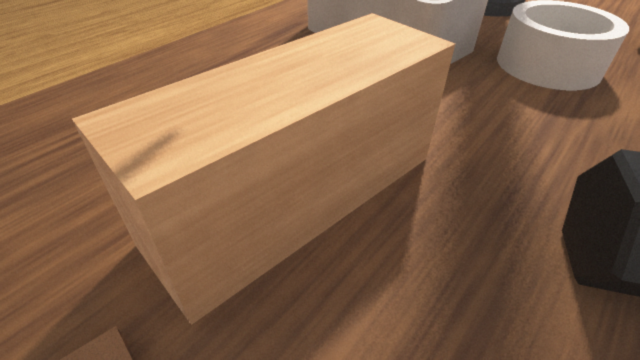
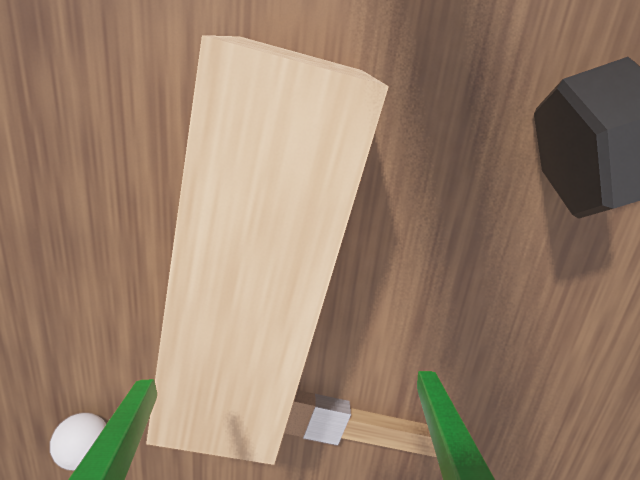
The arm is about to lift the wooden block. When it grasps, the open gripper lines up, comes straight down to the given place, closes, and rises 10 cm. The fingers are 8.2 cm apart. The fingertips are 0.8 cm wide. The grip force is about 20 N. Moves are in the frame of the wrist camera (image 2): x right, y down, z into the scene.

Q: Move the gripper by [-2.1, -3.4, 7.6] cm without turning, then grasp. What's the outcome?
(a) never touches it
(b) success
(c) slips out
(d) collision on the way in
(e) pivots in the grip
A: b

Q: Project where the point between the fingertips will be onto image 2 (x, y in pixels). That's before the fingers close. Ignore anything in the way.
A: [254, 262]

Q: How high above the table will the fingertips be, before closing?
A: 5.5 cm

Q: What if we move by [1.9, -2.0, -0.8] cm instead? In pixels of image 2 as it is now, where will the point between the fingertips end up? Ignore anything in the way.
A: [349, 325]
